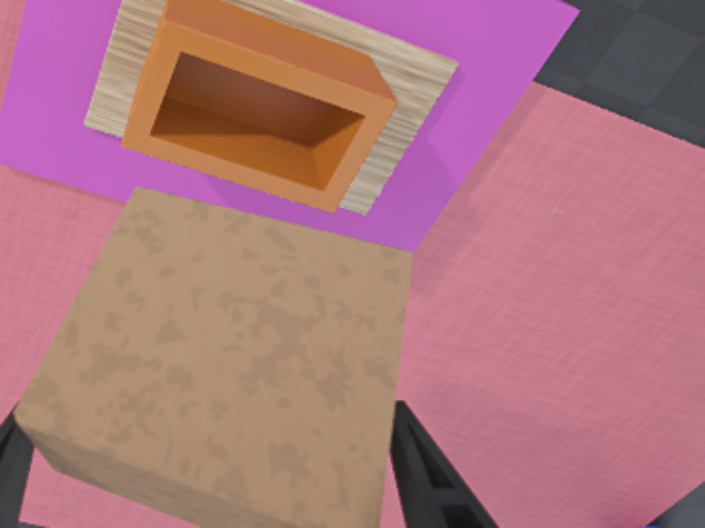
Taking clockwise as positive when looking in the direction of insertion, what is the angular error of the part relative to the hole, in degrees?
-21°
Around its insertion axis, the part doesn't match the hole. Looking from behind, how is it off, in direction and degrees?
Counter-clockwise by 21°
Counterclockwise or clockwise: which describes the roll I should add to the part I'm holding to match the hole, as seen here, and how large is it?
Clockwise, 21°.
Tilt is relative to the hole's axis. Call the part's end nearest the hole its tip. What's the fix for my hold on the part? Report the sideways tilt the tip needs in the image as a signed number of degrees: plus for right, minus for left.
-21°
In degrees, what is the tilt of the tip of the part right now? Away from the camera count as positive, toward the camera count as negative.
-14°
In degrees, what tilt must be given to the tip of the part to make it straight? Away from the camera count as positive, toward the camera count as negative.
+14°
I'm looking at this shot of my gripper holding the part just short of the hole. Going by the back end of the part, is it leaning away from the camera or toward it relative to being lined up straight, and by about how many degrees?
Away from the camera, 14°
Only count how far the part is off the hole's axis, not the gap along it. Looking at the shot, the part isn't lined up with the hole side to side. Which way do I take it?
Right
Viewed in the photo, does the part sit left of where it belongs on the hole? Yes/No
Yes
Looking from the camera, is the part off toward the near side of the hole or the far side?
Near side
